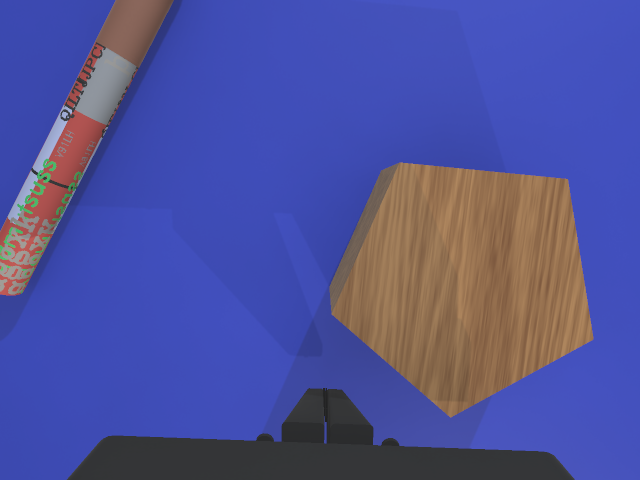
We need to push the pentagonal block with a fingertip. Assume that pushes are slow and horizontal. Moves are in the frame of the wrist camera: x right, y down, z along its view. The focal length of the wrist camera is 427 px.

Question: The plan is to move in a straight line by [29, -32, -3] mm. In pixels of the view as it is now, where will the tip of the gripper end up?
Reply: [400, 315]

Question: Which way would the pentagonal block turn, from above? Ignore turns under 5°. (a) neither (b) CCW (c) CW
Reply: a
